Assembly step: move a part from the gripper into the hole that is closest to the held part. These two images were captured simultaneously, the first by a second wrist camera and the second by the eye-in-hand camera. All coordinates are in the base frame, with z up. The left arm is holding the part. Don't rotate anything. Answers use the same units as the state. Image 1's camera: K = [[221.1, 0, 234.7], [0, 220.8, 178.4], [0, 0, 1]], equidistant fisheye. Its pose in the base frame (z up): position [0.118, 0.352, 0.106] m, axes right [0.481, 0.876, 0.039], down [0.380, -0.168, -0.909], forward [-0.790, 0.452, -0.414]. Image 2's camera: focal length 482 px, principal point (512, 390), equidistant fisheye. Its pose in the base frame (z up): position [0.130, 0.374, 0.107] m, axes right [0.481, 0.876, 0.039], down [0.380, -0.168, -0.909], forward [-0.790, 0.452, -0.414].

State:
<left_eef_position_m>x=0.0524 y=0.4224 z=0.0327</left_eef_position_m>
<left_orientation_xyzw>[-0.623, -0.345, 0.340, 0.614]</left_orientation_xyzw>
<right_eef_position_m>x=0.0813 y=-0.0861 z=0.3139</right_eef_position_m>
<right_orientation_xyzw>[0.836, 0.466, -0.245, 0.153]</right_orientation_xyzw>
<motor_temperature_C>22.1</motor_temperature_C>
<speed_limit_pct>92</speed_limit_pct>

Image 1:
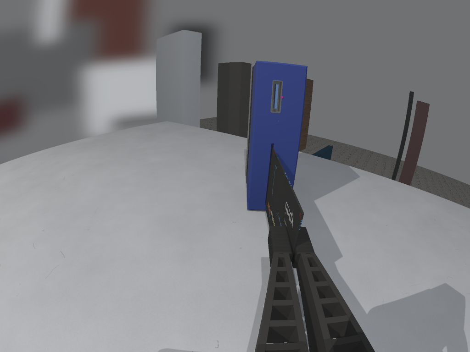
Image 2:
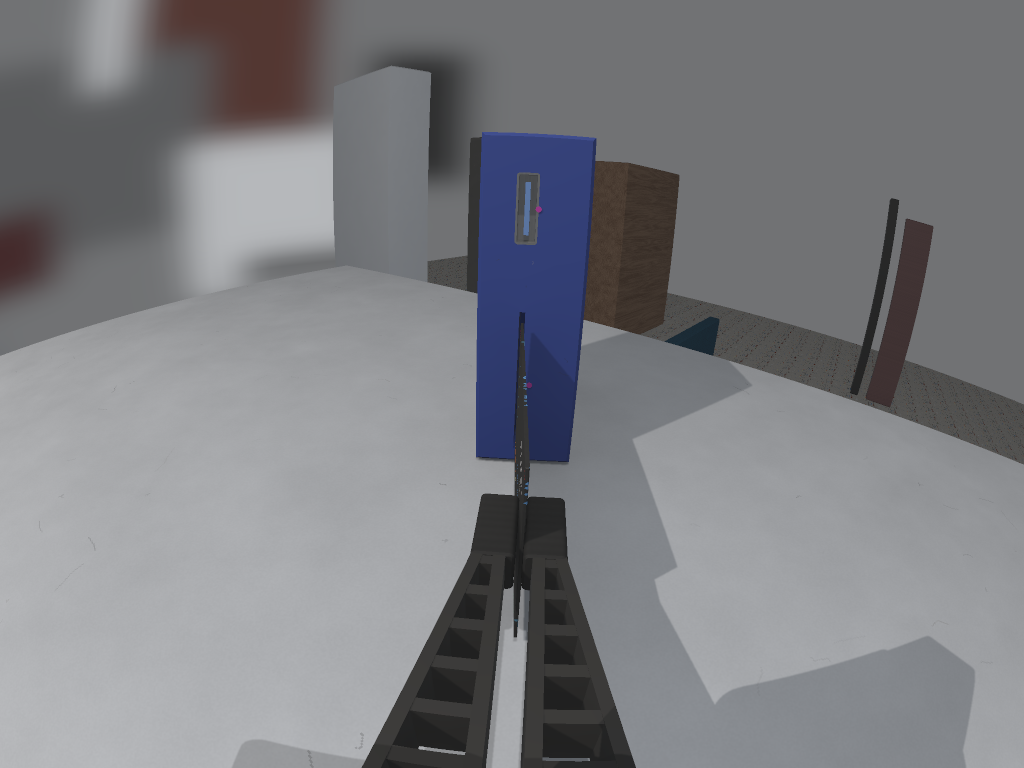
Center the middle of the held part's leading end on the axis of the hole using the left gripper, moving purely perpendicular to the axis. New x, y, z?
x=0.0523 y=0.4223 z=0.0352
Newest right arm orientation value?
[0.836, 0.466, -0.245, 0.153]
